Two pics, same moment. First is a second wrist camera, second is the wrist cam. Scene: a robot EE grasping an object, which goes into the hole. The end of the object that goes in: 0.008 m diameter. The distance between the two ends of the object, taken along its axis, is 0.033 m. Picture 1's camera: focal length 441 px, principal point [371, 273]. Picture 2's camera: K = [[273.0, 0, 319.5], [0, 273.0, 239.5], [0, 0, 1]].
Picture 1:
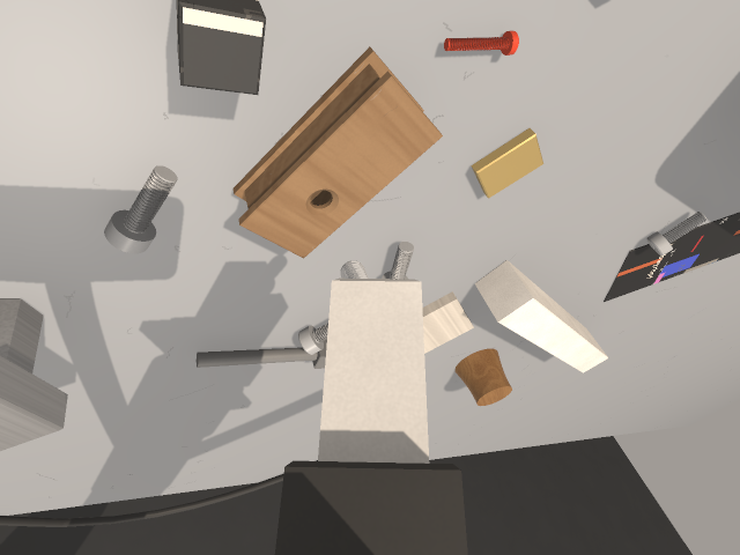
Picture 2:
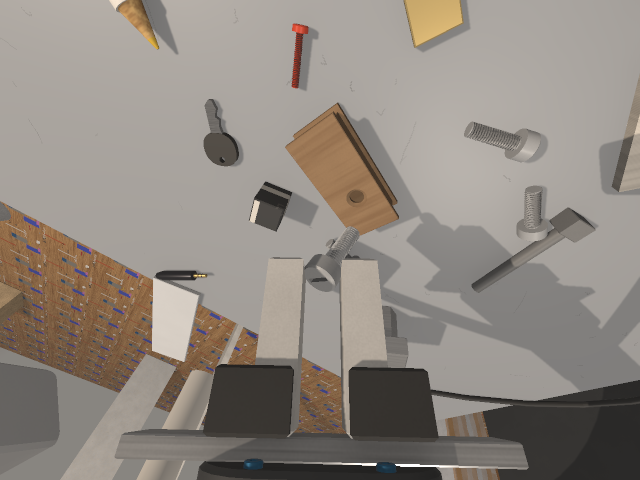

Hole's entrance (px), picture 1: [322, 202]
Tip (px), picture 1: [352, 271]
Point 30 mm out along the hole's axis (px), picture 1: [344, 262]
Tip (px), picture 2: [352, 232]
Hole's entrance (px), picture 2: [356, 198]
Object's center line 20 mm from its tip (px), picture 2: [333, 259]
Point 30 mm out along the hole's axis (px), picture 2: [352, 229]
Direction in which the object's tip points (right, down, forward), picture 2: [0.50, -0.60, 0.62]
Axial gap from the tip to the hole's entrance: 34 mm
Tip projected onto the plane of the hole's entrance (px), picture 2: [357, 196]
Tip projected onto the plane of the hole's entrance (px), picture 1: [326, 202]
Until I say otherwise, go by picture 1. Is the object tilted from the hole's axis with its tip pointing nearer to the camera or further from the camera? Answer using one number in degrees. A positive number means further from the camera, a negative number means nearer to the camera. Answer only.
21
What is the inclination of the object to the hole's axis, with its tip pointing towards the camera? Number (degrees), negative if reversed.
-21
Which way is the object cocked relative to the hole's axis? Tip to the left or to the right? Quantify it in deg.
1 degree right
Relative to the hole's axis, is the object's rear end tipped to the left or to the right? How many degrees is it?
1 degree left
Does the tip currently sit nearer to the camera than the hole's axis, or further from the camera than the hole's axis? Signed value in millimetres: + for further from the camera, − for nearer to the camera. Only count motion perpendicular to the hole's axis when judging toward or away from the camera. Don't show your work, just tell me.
0
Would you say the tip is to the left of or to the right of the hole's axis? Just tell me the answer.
Right
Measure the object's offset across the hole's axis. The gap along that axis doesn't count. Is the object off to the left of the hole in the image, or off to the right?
It's off to the right.
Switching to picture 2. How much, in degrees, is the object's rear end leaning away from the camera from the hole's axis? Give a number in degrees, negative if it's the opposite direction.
4
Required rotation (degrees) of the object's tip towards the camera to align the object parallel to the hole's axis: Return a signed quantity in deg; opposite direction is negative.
-4
